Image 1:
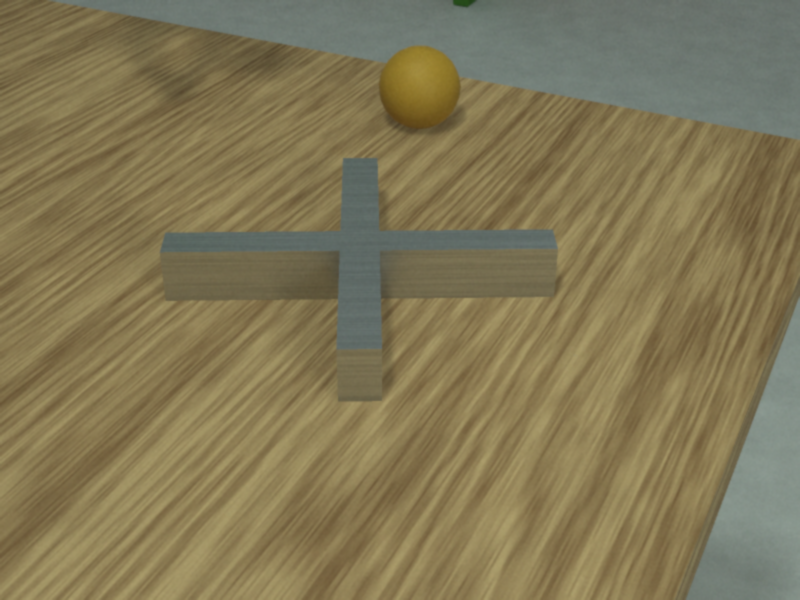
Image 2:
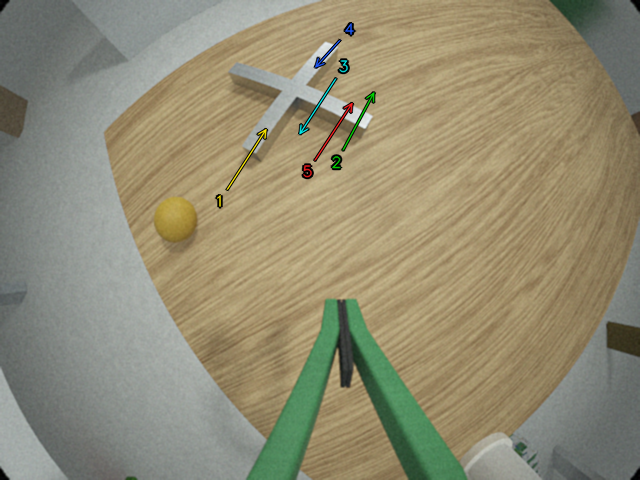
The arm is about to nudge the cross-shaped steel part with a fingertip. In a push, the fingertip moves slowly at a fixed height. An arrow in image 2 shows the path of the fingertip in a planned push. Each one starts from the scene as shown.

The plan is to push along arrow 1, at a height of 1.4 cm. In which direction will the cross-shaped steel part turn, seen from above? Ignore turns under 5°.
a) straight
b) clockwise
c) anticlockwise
a

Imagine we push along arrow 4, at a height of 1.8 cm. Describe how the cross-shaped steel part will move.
It slides along with almost no turn.

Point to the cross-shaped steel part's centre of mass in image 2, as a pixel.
(295, 94)
